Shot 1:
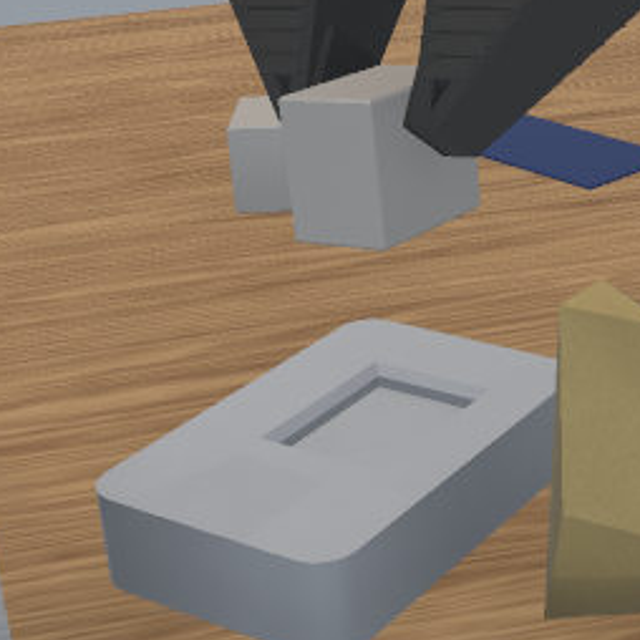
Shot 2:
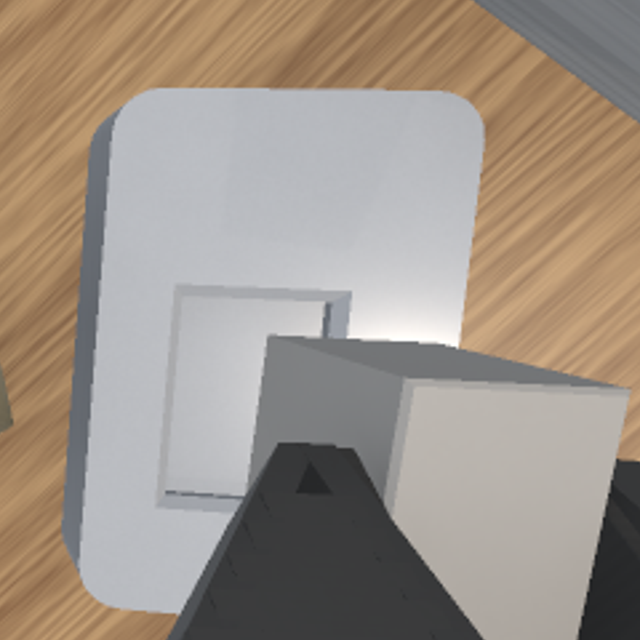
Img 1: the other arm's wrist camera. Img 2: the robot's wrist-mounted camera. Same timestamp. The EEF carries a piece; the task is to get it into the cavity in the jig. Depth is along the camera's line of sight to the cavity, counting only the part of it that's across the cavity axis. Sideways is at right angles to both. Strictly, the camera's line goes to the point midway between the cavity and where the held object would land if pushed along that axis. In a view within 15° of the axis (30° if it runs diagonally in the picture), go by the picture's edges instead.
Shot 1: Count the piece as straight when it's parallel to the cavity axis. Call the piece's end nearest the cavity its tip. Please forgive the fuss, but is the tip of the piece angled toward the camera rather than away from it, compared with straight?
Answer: Yes
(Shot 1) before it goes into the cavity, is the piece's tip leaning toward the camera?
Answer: yes
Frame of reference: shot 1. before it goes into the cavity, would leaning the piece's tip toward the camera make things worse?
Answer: yes
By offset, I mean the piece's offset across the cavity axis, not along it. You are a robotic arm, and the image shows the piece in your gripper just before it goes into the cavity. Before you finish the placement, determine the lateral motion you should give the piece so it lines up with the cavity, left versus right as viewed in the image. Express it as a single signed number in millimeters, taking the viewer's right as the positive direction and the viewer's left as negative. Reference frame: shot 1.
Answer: -4.3 mm
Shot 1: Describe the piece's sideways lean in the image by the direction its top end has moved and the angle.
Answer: Left, 2°
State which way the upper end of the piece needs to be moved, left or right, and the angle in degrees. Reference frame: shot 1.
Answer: Right, 2 degrees
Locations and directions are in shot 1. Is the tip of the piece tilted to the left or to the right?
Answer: The tip is tilted to the right.
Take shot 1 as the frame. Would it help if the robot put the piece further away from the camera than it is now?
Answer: Yes
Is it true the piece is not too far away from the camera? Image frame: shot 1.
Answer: Yes
